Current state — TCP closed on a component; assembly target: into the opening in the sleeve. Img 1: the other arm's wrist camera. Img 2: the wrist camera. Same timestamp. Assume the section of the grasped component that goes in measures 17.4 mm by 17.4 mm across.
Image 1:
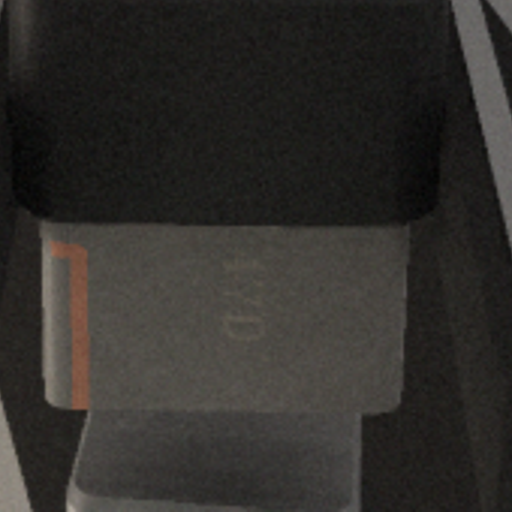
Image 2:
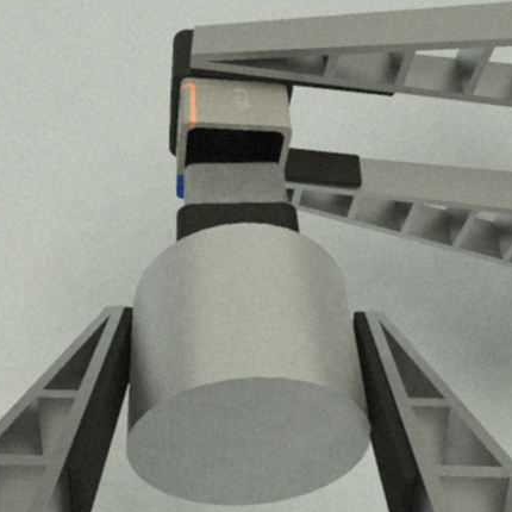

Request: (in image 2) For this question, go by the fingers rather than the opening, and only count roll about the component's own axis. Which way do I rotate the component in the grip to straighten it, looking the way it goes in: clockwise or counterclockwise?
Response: counterclockwise
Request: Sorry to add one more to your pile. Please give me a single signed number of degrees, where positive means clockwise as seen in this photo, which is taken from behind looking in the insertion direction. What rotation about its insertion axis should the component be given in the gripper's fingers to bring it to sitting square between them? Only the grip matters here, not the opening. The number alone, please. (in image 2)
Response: -2
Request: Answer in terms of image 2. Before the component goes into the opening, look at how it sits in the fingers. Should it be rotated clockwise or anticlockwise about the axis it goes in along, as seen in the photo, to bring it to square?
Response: It should be rotated anticlockwise.
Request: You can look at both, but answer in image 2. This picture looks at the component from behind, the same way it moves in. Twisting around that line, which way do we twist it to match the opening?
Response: Clockwise.
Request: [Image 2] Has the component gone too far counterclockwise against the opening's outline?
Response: Yes
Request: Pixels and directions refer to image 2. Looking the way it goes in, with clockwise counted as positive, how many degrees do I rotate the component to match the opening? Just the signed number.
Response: +5
